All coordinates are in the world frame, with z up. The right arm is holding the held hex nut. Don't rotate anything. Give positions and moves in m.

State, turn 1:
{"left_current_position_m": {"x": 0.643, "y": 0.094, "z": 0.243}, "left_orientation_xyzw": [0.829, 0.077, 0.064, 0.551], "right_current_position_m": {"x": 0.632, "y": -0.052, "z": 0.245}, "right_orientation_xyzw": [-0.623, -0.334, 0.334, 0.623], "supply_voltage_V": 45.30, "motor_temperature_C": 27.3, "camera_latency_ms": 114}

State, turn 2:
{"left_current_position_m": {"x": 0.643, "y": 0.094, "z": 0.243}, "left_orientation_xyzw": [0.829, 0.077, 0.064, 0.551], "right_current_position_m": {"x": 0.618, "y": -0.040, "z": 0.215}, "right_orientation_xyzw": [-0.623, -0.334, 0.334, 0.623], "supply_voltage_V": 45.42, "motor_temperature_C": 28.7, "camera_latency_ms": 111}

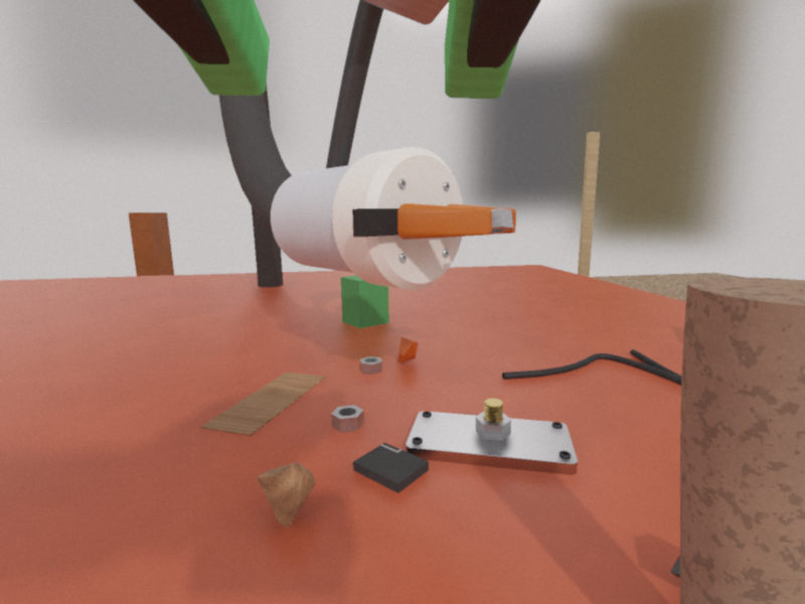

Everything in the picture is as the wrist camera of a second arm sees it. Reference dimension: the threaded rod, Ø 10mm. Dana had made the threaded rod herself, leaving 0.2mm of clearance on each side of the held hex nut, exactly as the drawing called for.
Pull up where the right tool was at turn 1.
{"x": 0.632, "y": -0.052, "z": 0.245}

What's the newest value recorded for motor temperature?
28.7 C

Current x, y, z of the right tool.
{"x": 0.618, "y": -0.040, "z": 0.215}

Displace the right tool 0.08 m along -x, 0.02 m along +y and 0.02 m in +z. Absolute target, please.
{"x": 0.538, "y": -0.020, "z": 0.235}
